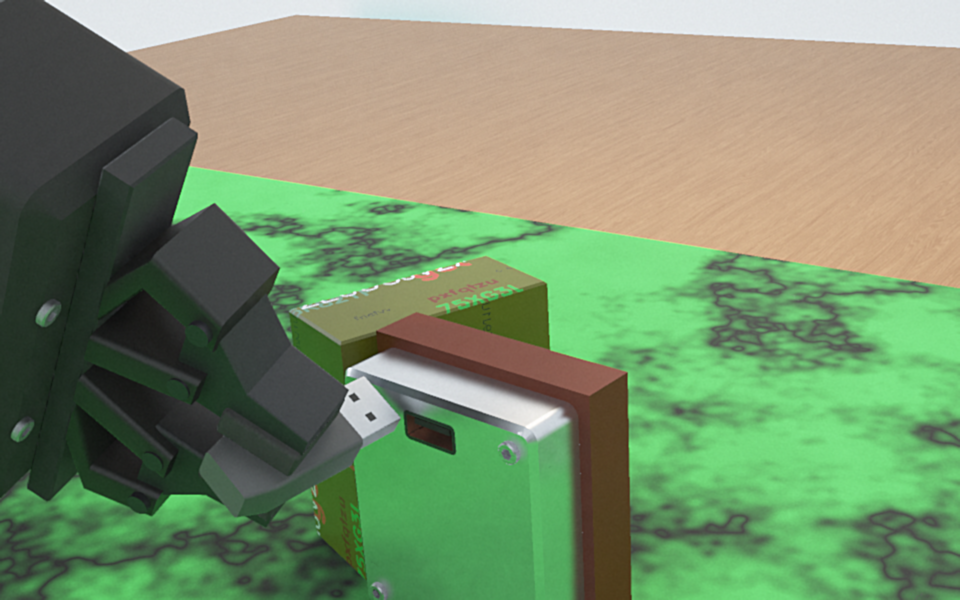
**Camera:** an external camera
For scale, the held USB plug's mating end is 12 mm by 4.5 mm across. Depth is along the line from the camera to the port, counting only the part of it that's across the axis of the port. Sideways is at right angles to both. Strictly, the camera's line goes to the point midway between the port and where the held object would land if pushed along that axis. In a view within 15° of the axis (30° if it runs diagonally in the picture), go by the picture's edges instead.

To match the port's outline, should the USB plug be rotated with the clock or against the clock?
against
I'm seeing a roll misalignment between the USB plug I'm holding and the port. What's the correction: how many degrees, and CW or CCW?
35° CCW
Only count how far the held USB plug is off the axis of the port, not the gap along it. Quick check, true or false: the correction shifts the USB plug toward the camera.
True
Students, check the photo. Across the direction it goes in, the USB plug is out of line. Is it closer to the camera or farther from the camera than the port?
Farther
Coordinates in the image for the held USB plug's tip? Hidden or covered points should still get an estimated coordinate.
(379, 403)
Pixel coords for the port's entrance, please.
(429, 432)
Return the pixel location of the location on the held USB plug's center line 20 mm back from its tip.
(304, 442)
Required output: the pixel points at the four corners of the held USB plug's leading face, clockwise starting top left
(364, 375), (401, 418), (394, 431), (357, 388)
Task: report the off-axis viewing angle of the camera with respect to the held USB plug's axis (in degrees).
53
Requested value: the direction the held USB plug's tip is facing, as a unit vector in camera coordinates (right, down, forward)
[0.66, -0.31, 0.69]
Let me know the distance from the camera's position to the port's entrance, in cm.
24.2 cm
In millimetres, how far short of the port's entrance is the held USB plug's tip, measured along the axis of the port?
2.0 mm
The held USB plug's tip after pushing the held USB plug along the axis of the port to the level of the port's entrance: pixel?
(386, 399)
